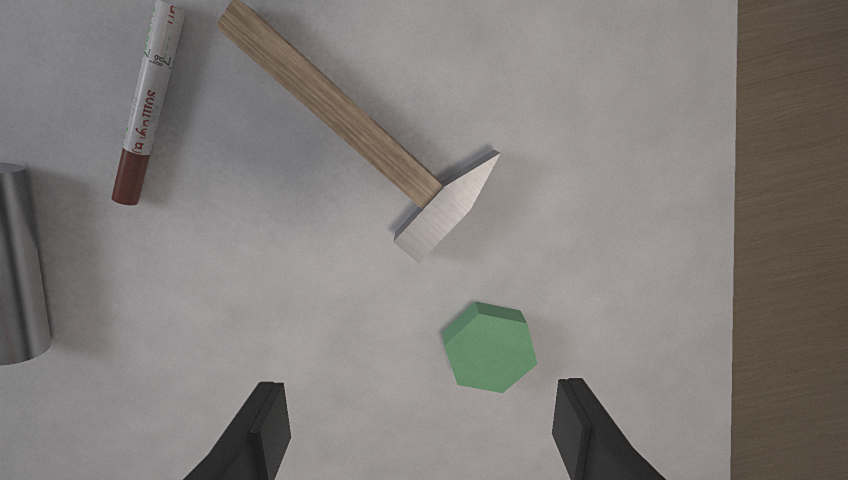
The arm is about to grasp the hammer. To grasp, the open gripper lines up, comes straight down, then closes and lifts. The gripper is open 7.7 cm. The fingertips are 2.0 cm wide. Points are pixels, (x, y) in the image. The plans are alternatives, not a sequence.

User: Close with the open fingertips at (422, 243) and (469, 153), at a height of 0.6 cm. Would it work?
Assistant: No.

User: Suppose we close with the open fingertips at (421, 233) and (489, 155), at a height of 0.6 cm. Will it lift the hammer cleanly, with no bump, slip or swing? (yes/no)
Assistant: no

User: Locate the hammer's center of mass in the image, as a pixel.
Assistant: (431, 200)
